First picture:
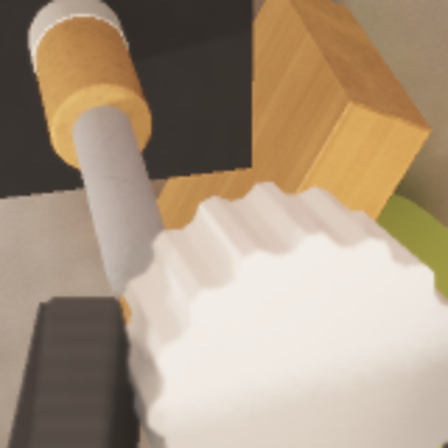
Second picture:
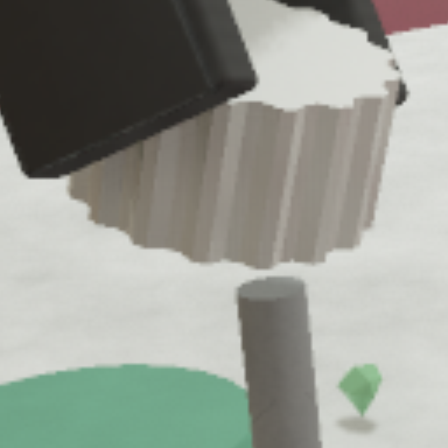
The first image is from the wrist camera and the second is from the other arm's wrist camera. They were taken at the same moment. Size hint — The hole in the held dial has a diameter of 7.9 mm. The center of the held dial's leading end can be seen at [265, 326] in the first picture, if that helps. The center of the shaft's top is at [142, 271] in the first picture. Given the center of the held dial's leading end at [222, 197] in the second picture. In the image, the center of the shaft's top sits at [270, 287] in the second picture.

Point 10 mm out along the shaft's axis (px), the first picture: [158, 329]
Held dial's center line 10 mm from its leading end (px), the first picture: [294, 365]
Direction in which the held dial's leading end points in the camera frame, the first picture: [-0.29, -0.26, 0.92]
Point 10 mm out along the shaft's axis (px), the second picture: [261, 199]
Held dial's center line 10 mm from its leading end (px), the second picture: [235, 106]
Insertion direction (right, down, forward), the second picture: [0.05, 0.94, 0.34]
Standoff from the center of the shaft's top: 13.4 mm
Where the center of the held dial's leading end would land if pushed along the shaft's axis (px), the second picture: [235, 321]
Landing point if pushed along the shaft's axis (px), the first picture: [236, 250]
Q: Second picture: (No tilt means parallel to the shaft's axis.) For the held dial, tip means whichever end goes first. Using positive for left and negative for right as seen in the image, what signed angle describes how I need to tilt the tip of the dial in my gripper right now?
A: -13.4°
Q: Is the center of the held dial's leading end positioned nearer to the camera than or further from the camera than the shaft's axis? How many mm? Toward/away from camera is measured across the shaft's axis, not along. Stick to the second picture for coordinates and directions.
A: 9.8 mm nearer
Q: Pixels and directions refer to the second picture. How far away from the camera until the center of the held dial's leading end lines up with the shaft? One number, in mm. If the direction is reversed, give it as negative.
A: 9.8
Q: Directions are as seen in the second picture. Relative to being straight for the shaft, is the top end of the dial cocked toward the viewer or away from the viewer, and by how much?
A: Toward the viewer, 9.8°
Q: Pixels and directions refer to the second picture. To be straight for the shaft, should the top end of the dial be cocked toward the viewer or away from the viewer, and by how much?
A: Away from the viewer, 9.8°
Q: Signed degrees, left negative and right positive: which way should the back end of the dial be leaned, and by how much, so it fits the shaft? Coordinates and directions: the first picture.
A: -5.9°
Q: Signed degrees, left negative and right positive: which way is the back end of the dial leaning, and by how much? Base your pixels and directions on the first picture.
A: +5.9°
